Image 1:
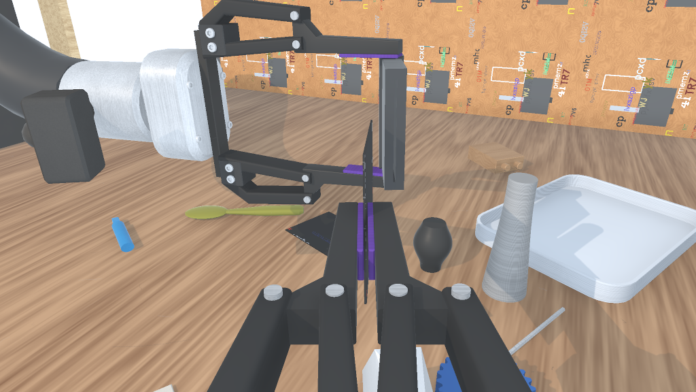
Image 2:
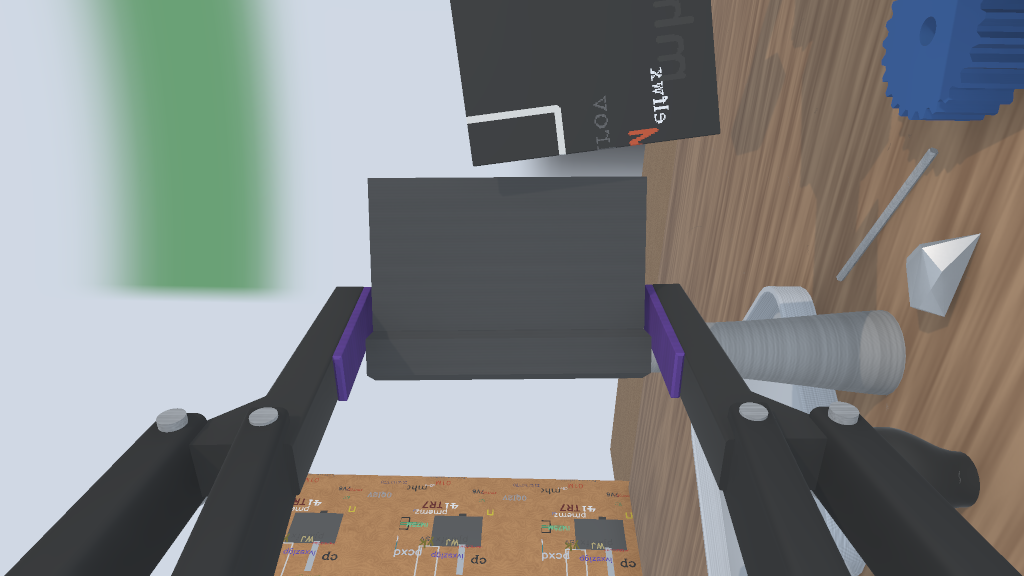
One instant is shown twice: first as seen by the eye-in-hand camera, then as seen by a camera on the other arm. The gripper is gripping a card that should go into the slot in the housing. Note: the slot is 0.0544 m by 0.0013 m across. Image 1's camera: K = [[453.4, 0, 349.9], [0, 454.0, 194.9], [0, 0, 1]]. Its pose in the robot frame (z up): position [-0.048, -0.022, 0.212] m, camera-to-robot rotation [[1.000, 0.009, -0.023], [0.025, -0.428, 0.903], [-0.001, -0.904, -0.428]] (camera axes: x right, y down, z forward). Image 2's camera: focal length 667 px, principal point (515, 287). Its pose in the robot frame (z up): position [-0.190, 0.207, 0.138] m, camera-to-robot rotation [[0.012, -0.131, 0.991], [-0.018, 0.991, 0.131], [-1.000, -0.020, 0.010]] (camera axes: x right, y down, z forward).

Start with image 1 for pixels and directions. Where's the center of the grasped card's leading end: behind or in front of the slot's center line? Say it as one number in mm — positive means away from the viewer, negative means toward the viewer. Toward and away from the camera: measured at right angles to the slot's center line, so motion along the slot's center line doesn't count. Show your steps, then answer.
Image 1: tip at (371, 172), slot at (395, 132)
Image 2: tip at (596, 150), slot at (507, 177)
Let g be the gap along the axis, d the offset away from image 1's camera, and s the offset to the right in image 1
s ≈ -14.4 mm
In image 1 it looks 16.9 mm out along the axis: 0.28 g + 0.95 d + 0.1 s = 16.9
In image 2 it looks 5.7 mm out along the axis: 1.0 g - 0.03 s = 5.7
Solving: g = 5.3 mm, d = 17.8 mm
Final answer: 17.8

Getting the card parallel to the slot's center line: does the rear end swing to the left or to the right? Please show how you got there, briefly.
Tip at (371, 172)
50 mm back along its center line: (368, 201)
If it were straight, that would be at (373, 215)
The difference has a component of 3.5 px to the left
At about 2.4 px/mm, that's 3.5 / 2.4 = 1.5 mm
Its rear end leans asin(1.5 / 50) = 2° that way, so its tip points to the right
Final answer: right

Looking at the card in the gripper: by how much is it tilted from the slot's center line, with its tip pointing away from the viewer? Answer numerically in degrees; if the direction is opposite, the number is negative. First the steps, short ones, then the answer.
If it were straight, the card would be seen about 21° from end-on
It's seen about 14° from end-on
Its rear end leans 21 - 14 = 7° toward the viewer, so its tip points away from the viewer
Final answer: 7

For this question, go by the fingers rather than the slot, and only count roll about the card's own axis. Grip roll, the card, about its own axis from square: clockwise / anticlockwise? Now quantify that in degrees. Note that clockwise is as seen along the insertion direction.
0°

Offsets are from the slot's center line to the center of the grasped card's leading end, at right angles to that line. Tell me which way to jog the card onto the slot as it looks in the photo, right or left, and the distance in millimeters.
Right, 14.4 millimeters
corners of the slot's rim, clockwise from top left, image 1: (394, 80), (397, 80), (395, 180), (393, 180)
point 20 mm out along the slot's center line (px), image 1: (397, 144)
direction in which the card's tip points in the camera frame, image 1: [0.07, -0.29, 0.95]
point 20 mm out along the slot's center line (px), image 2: (506, 90)
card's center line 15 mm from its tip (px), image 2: (588, 79)
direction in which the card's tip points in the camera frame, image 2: [0.13, 0.98, 0.18]
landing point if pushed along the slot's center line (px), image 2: (596, 175)
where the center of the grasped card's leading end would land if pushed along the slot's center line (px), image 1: (371, 168)
